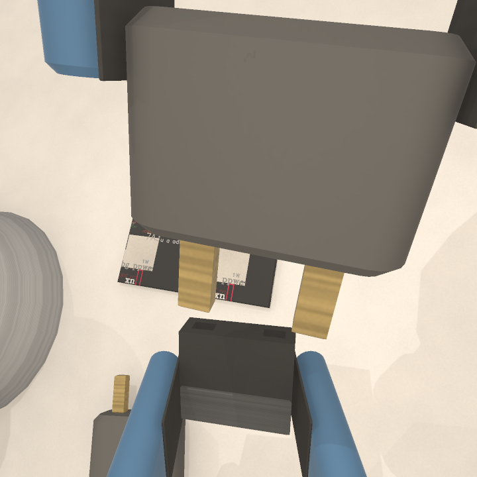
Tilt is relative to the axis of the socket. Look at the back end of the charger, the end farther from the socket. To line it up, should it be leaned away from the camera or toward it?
Away

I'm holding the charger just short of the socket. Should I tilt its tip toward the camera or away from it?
Toward the camera.

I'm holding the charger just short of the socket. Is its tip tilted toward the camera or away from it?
Away from the camera.

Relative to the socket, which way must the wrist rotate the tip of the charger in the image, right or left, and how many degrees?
Right, 5 degrees

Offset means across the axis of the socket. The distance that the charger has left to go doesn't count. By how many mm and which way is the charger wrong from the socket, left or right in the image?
2.9 mm right

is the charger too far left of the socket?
no

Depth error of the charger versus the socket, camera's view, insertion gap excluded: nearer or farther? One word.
nearer
